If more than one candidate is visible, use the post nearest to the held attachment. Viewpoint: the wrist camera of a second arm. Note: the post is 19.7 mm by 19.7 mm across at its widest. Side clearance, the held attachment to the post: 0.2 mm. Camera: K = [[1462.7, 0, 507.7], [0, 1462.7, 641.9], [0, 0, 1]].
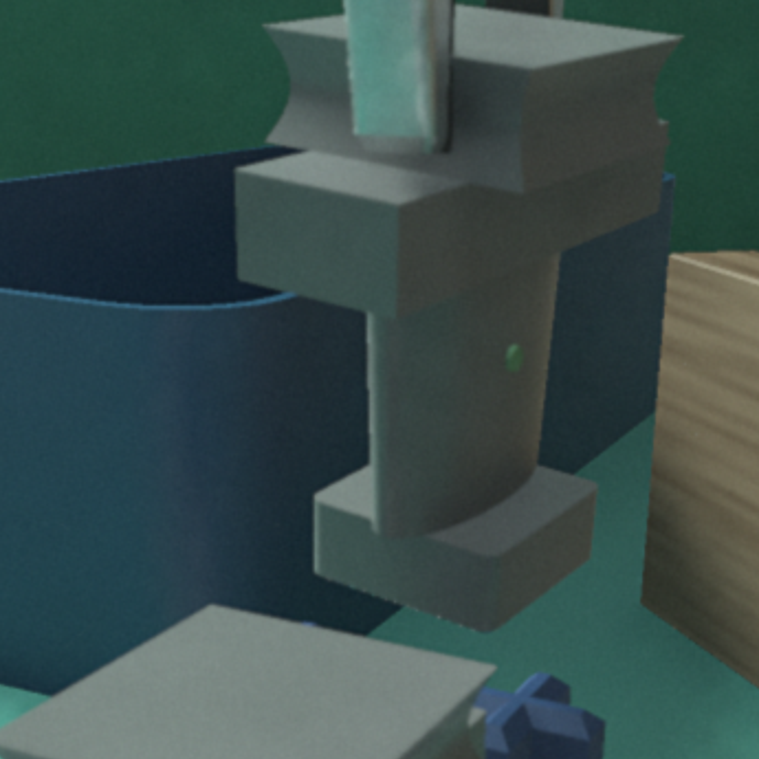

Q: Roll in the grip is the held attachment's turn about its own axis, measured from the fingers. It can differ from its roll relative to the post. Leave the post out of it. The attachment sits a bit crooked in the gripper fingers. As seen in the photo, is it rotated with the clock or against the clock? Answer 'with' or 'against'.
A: with

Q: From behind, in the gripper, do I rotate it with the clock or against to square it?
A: against

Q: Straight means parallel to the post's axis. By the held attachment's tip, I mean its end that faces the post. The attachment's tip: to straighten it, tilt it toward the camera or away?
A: Toward, by 6.4°.

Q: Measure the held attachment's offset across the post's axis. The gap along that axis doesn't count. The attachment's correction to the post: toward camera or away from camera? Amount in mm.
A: Toward camera, 1.0 mm.

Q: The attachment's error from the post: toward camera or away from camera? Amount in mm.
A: Away from camera, 1.0 mm.

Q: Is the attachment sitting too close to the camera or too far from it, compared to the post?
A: Too far

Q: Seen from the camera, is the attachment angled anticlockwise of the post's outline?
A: No

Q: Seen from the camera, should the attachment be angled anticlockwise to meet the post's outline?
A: Yes

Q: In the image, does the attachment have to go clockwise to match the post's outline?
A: No.

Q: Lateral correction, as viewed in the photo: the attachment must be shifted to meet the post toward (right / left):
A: Right

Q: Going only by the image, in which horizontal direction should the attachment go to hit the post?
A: Rightward

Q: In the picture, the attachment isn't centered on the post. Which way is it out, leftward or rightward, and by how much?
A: Leftward, 8.1 mm
